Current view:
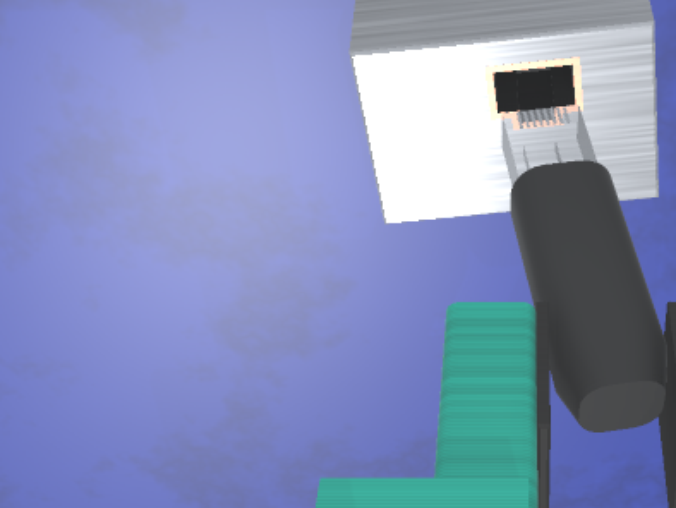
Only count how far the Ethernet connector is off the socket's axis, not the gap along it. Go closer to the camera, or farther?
Closer.
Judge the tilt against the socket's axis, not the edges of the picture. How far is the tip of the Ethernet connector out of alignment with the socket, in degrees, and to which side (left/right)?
7.6 degrees, left
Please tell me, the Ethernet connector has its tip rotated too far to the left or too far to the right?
Too far to the left.
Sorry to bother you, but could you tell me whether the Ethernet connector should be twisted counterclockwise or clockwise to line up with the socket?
Counterclockwise
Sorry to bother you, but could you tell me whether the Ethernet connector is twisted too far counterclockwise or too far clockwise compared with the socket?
Clockwise
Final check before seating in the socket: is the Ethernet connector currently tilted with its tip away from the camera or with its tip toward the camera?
It is tilted with its tip 9.1° toward the camera.
